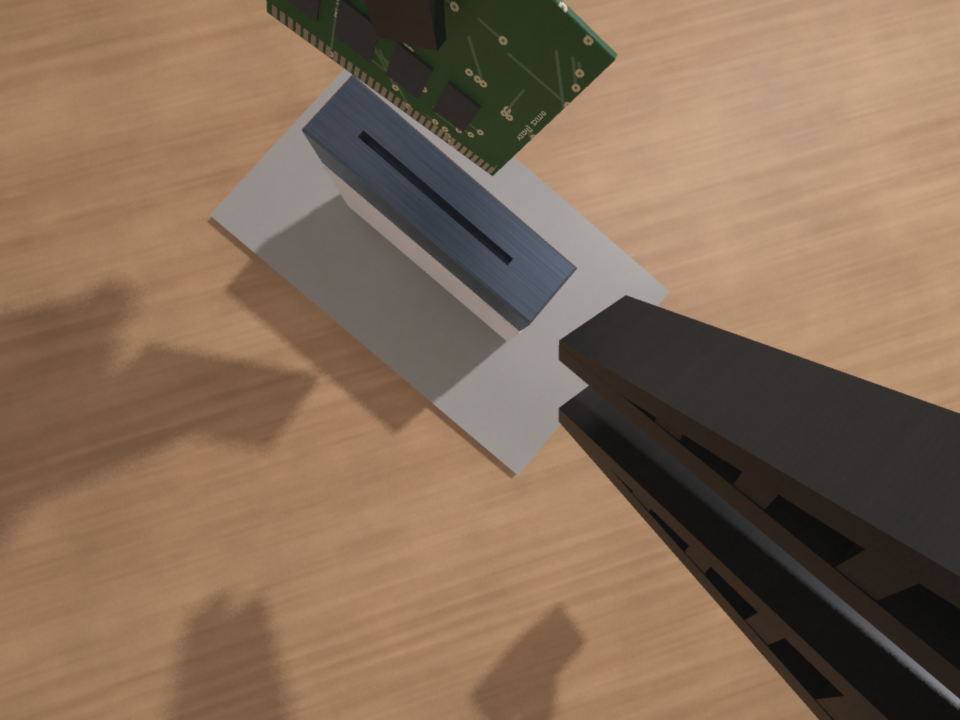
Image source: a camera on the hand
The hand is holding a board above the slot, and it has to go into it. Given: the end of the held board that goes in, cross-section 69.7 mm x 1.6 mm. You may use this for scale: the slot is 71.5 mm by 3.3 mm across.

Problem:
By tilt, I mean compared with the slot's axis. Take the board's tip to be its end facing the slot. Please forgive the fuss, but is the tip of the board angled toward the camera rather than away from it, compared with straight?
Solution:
No

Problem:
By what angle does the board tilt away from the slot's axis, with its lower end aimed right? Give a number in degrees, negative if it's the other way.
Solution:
-21

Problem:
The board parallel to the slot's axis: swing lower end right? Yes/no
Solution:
yes

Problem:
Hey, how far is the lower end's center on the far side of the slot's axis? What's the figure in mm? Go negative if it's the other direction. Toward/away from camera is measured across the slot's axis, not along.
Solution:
14.4

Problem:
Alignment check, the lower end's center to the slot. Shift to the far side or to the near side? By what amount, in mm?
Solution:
near side, 14.4 mm

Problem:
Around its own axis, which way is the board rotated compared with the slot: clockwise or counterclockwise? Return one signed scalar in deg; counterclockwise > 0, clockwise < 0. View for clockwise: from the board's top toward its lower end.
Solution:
15

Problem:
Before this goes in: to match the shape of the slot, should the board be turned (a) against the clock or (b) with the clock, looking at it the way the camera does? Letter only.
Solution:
b

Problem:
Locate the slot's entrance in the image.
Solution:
x=435, y=198

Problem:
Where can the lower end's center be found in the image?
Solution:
x=392, y=101

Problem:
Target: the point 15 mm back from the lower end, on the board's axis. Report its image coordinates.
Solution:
x=406, y=66

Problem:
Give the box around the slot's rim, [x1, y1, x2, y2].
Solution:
[357, 130, 513, 265]

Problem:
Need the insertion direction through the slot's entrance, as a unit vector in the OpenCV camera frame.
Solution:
[-0.06, 0.03, 1.00]

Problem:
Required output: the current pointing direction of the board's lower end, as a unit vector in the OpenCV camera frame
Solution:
[-0.41, 0.03, 0.91]

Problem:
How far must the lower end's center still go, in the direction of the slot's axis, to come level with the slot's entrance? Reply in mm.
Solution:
35.2 mm

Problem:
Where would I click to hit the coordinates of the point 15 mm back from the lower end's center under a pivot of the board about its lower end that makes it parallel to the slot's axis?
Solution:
x=383, y=62

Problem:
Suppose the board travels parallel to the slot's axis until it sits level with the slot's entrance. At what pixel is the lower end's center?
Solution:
x=407, y=162

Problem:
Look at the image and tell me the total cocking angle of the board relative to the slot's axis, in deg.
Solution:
21°
